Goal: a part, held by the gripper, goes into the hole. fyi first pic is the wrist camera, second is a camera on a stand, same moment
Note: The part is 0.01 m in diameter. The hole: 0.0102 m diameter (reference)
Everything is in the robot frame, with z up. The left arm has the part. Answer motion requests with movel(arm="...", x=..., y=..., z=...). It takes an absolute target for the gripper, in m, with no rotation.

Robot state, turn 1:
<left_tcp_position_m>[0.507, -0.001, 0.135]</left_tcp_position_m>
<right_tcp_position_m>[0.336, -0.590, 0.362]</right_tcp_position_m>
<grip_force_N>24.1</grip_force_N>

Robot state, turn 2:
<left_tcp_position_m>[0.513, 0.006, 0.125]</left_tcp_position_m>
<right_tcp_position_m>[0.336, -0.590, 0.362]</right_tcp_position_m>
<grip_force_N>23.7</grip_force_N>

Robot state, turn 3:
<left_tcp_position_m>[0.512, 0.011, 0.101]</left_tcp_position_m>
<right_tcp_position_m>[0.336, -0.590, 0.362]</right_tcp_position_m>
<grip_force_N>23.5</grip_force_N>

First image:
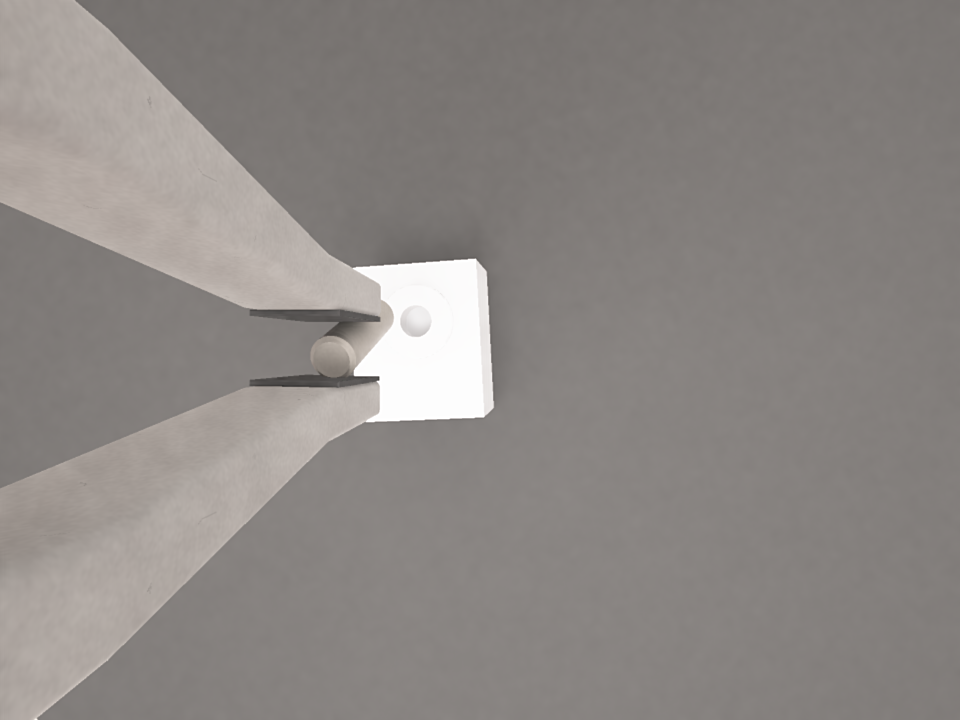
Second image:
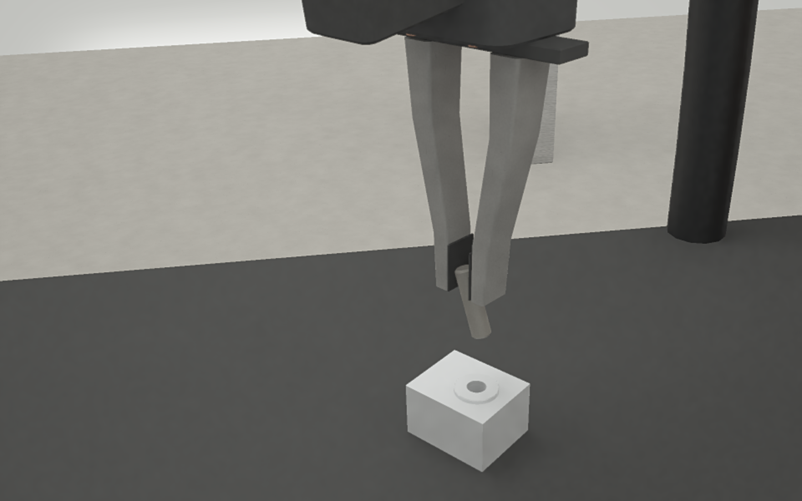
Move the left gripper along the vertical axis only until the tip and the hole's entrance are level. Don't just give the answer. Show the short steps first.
Now at [0.512, 0.011, 0.101]
Move by [0.000, 0.000, -0.029]
x: 0.512 + 0.000 = 0.512
y: 0.011 + 0.000 = 0.011
z: 0.101 - 0.029 = 0.072
Answer: movel(arm="left", x=0.512, y=0.011, z=0.072)
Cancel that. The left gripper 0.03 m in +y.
movel(arm="left", x=0.512, y=0.041, z=0.101)
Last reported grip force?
23.5 N
